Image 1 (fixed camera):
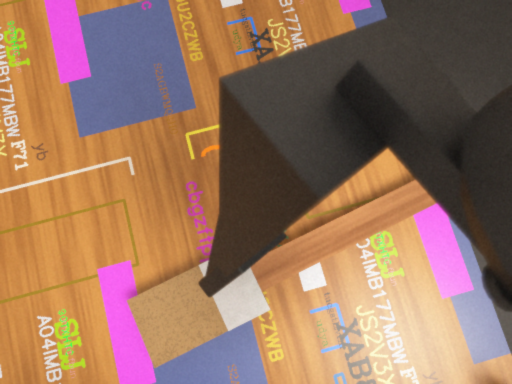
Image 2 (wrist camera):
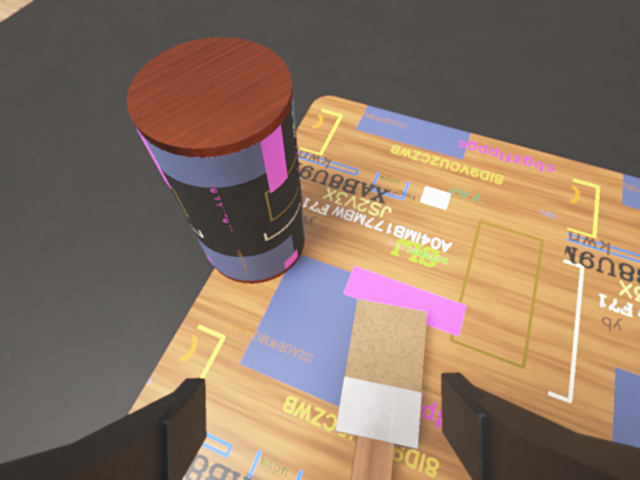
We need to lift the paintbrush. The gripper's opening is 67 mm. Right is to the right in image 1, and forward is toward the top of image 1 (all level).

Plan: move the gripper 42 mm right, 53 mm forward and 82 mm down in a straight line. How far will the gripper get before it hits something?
All the way
